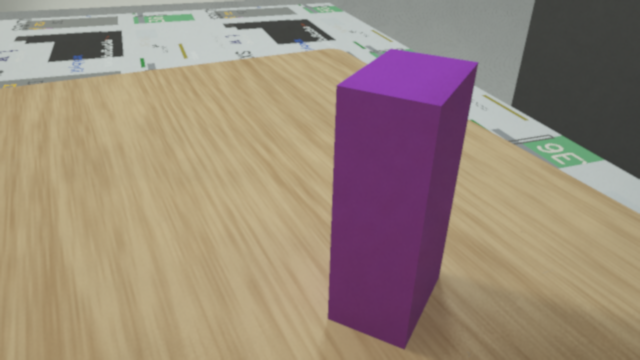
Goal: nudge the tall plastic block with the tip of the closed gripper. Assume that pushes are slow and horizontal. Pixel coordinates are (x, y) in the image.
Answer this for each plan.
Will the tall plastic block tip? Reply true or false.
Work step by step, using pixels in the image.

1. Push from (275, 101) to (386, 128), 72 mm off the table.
Center of mass: (397, 199)
The push is 72 mm up, and the edge of the base is 15 mm past the center of mass.
Tipping takes table friction over about 0.2, and most tables have more.
Answer: true
